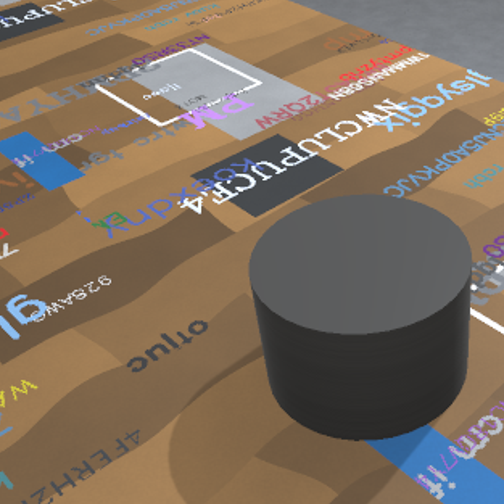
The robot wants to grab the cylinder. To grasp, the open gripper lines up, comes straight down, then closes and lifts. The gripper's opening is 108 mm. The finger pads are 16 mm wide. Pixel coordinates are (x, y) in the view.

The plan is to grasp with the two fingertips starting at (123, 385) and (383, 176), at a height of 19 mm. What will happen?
It slips out as the fingers close.
